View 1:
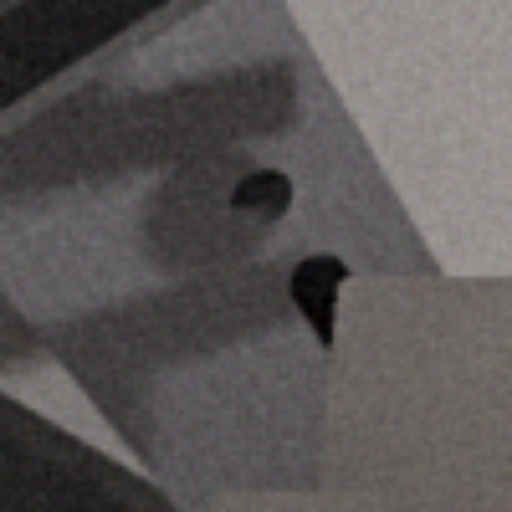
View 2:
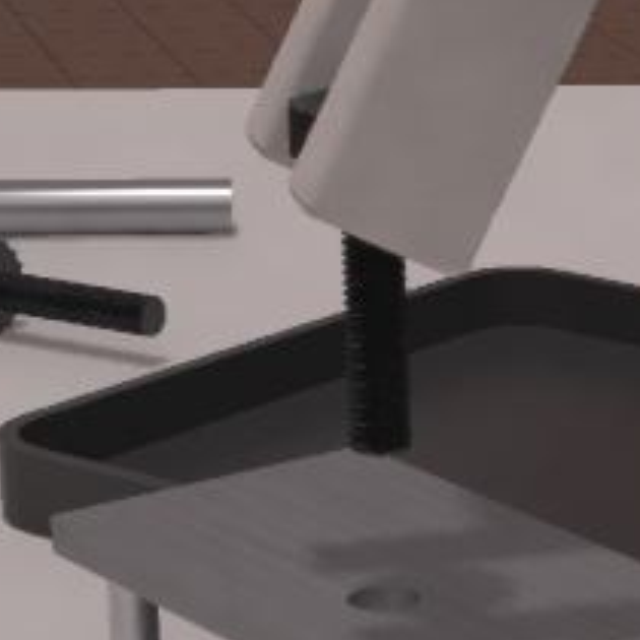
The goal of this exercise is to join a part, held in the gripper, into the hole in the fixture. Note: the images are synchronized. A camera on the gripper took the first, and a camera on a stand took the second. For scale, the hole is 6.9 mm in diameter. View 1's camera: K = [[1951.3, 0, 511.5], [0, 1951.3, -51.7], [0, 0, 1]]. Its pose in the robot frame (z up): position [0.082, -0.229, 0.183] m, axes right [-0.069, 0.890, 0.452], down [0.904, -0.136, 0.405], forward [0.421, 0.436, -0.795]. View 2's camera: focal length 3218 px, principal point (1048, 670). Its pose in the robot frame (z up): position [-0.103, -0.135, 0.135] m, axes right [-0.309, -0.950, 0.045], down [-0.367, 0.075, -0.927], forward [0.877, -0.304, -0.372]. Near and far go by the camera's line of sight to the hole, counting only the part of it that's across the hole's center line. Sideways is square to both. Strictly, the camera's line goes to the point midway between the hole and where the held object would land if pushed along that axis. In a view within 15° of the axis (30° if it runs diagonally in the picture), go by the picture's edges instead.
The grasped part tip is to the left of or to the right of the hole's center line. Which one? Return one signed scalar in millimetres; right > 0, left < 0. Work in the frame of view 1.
0
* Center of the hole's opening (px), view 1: (261, 198)
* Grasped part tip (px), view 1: (316, 277)
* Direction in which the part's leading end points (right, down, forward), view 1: [-0.45, -0.41, 0.79]
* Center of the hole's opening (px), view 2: (383, 598)
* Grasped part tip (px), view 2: (380, 447)
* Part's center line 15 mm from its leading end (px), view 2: (375, 292)
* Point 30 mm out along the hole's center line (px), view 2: (373, 295)
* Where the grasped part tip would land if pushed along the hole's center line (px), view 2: (385, 599)
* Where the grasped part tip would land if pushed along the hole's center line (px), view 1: (260, 196)
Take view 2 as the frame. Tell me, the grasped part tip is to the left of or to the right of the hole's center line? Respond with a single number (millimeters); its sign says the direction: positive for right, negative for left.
0
